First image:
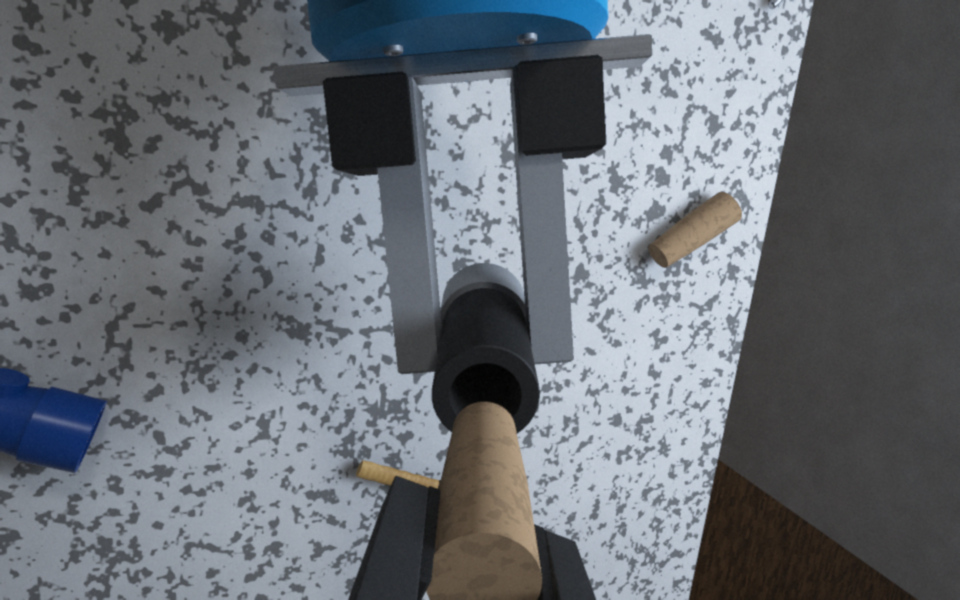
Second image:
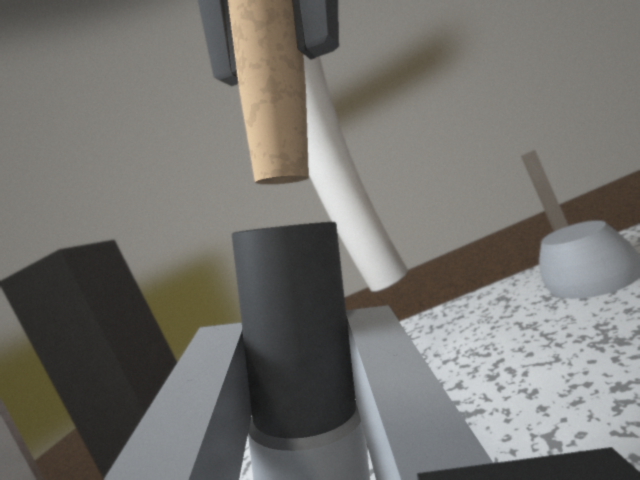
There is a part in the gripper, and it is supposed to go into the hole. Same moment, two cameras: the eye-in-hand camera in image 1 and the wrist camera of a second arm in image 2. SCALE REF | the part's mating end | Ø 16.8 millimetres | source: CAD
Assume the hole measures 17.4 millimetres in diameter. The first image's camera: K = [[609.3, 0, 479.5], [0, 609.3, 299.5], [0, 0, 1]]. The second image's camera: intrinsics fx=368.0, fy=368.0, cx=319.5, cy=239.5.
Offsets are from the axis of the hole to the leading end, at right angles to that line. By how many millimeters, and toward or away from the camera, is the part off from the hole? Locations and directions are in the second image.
2.1 mm away from the camera.
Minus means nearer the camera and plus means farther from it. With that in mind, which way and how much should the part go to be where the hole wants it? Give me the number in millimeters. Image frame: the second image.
-2.1 mm
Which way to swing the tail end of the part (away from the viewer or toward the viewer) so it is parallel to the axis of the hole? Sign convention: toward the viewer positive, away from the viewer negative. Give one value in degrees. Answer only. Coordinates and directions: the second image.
-0.3
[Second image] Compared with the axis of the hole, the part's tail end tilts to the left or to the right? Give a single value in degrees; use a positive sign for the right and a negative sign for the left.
0.5
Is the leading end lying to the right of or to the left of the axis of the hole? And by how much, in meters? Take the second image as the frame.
0.0007 m right
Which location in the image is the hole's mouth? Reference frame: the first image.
(485, 396)
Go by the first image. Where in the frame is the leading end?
(484, 429)
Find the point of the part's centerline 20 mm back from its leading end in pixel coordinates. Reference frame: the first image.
(483, 483)
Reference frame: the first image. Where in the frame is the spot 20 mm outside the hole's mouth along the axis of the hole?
(486, 440)
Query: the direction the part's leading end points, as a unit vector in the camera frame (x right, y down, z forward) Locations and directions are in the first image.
[0.01, -0.31, 0.95]
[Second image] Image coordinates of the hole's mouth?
(284, 227)
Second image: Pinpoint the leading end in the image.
(282, 180)
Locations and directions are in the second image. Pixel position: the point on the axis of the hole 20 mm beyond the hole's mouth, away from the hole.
(275, 147)
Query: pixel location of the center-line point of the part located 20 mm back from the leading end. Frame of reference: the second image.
(274, 101)
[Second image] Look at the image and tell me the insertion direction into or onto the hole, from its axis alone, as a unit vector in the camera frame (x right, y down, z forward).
[0.11, 0.99, 0.02]
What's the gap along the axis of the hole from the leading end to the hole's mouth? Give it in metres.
0.0120 m
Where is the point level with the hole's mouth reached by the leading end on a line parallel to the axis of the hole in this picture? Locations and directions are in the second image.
(287, 227)
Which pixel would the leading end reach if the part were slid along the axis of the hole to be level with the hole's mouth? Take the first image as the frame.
(483, 404)
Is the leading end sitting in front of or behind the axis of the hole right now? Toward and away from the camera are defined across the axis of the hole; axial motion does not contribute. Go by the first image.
Behind
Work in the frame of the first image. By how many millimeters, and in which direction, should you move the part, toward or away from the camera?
2.2 mm toward the camera
